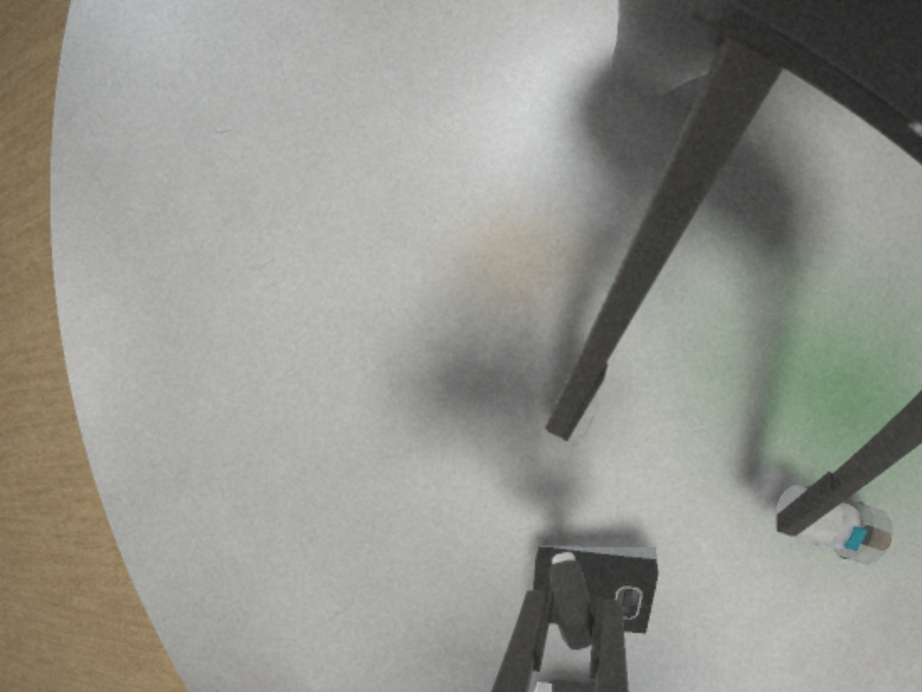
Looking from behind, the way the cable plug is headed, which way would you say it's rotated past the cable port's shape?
Counterclockwise.
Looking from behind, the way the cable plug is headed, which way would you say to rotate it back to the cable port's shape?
Clockwise.
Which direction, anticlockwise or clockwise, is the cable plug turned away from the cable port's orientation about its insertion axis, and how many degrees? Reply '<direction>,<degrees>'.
anticlockwise,17
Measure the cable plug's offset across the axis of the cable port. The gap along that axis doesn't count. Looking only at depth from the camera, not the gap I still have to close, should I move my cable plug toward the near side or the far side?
Toward the far side.
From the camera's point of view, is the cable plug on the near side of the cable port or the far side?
The near side.
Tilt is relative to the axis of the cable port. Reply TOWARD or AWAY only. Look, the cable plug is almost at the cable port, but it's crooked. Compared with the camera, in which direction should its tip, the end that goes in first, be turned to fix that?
AWAY
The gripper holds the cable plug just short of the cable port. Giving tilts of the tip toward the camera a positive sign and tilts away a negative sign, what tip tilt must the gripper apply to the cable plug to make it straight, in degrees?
-5°
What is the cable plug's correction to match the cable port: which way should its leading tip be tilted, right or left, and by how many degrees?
Right, 11 degrees
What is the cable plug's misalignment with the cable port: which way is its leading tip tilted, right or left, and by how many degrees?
Left, 11 degrees
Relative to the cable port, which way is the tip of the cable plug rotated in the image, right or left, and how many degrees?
Left, 11 degrees
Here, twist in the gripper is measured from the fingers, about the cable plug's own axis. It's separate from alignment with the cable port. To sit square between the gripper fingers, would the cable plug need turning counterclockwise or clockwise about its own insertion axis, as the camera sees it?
Clockwise
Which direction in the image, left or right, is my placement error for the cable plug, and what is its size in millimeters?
Left, 22.6 mm
